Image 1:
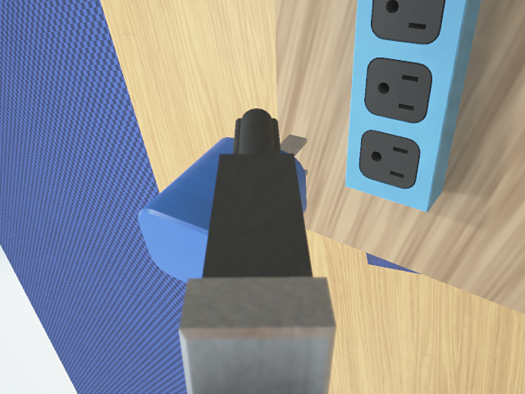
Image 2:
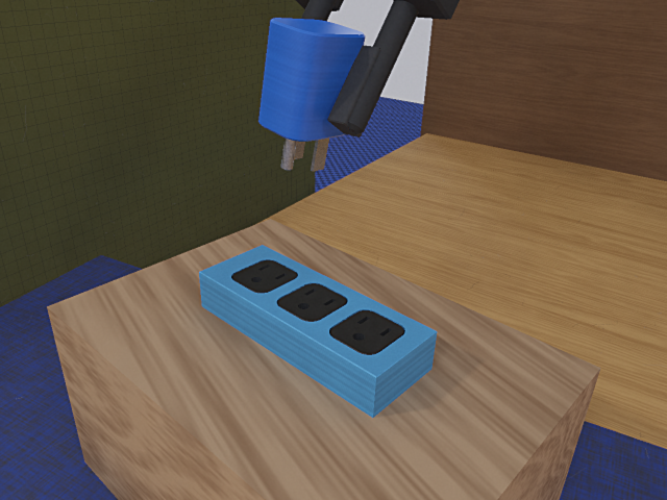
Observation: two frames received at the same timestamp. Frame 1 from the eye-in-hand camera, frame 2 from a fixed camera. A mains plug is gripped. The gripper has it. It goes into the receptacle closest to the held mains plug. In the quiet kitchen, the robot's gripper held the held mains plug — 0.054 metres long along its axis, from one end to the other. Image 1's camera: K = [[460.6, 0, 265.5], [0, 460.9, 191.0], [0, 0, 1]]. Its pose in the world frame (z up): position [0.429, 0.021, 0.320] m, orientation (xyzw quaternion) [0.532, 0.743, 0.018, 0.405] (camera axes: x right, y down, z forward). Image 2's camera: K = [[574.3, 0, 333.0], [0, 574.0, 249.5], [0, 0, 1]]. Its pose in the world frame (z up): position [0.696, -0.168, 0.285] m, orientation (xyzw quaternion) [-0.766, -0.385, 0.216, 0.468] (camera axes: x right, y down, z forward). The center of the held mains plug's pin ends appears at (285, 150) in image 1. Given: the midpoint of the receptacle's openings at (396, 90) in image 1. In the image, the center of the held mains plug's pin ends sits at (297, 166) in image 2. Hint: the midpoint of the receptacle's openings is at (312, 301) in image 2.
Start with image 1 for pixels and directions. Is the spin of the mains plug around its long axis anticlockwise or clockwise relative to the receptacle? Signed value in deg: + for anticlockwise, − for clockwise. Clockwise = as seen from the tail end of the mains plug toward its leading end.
-1
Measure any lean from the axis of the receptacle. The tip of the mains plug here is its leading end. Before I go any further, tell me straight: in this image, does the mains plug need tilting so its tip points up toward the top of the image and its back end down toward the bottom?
No
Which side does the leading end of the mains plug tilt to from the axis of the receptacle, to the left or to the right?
Left
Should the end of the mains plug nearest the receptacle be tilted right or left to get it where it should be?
right
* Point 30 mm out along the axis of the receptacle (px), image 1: (365, 115)
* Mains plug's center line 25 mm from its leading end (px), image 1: (246, 193)
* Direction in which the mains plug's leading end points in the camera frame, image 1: [0.50, -0.58, 0.64]
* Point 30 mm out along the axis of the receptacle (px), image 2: (313, 245)
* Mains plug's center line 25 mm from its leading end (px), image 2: (306, 105)
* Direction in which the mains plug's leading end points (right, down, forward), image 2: [-0.17, 0.86, 0.48]
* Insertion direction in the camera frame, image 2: [-0.03, 0.88, 0.47]
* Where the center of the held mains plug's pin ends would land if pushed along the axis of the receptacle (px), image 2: (297, 310)
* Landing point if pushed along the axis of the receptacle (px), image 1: (374, 87)
